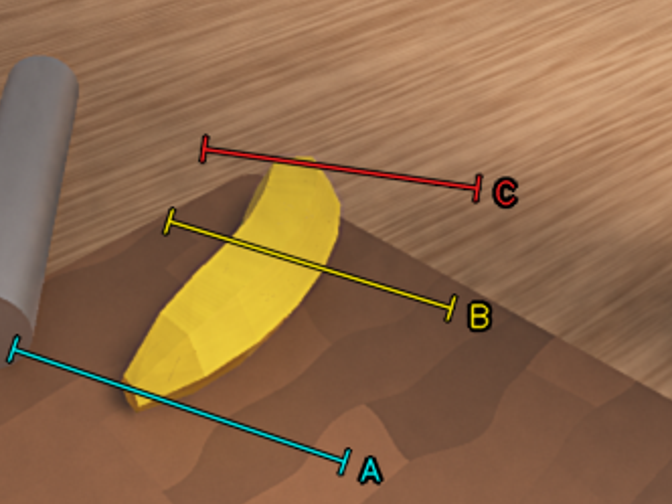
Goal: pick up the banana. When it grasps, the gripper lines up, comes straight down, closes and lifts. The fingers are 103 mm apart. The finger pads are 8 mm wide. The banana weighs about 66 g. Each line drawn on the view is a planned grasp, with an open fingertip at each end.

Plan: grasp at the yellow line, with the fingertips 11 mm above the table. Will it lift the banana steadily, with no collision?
Yes.
